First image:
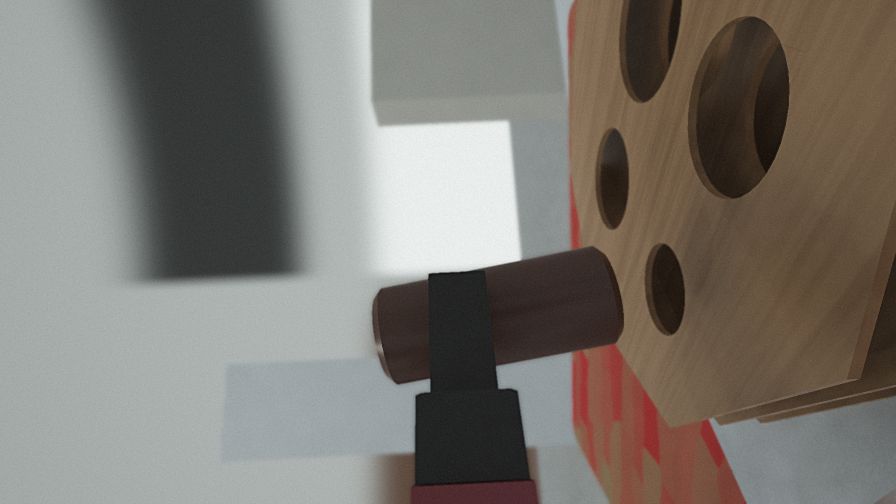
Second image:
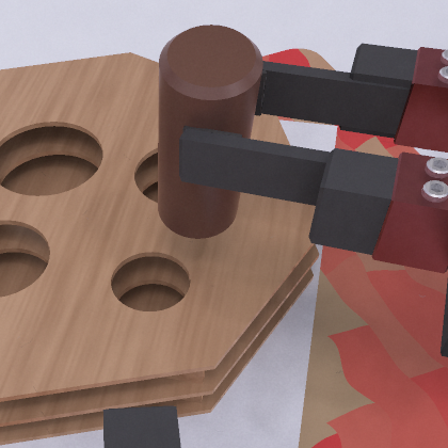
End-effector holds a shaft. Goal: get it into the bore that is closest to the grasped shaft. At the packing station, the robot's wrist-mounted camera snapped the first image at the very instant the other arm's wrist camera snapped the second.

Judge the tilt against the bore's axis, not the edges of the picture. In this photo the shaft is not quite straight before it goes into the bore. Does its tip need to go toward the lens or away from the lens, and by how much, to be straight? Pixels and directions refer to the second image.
Toward the lens, 9°

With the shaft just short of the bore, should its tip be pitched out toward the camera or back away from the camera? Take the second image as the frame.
Out toward the camera

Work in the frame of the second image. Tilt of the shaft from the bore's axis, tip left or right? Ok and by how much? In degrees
1° left

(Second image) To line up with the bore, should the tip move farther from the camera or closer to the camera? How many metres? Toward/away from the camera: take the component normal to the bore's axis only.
0.0107 m closer
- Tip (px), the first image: (609, 293)
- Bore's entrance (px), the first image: (663, 289)
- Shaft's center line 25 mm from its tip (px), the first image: (511, 311)
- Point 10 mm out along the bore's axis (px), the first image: (628, 290)
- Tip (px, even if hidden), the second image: (197, 209)
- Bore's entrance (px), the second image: (150, 280)
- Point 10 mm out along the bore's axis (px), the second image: (149, 260)
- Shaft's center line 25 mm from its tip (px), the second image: (202, 154)
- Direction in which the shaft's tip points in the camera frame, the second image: [0.03, 0.43, 0.90]
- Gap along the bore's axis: 0.0217 m
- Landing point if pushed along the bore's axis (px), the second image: (195, 257)
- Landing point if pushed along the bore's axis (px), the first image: (694, 288)

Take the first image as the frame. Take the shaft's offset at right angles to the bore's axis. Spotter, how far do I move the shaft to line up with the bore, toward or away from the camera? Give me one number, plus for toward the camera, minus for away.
-18.7 mm

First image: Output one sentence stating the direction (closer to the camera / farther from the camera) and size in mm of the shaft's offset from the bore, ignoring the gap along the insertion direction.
The shaft is 18.7 mm closer to the camera.
